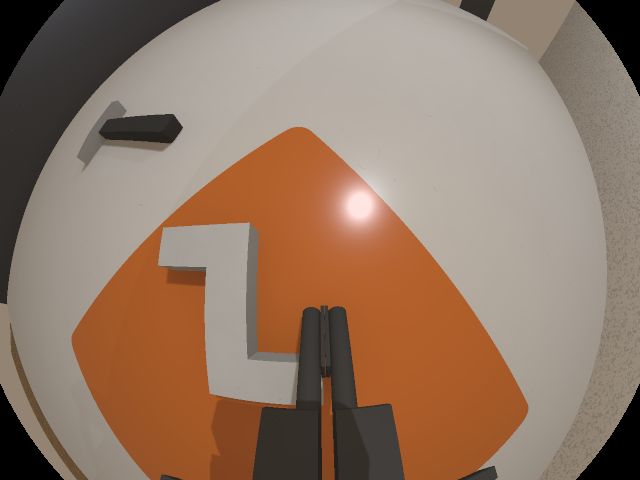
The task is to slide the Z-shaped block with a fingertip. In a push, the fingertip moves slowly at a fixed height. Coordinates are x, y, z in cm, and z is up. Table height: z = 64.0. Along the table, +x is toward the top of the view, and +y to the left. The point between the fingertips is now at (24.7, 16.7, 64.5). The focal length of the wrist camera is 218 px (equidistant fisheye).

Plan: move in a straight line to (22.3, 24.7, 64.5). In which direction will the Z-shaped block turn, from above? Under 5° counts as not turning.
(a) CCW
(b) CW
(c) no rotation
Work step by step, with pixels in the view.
The push goes from (324, 312) to (192, 342).
In the view, it goes mostly left.
The center of mass is at (231, 311).
The push's line passes below the center of mass.
Pushing left, below the center of mass, turns it clockwise.
Answer: b

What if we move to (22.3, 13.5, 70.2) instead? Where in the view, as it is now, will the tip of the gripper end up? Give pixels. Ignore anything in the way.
(428, 390)
